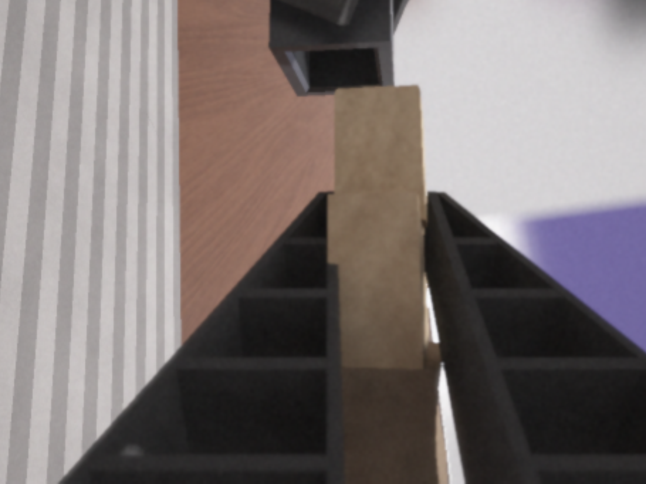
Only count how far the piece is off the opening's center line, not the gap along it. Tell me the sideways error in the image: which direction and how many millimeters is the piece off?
Right, 9.1 mm
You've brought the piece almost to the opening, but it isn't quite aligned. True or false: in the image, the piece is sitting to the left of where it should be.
False
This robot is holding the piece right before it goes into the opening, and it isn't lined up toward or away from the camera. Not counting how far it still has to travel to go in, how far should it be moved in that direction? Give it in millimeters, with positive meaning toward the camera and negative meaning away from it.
-5.4 mm
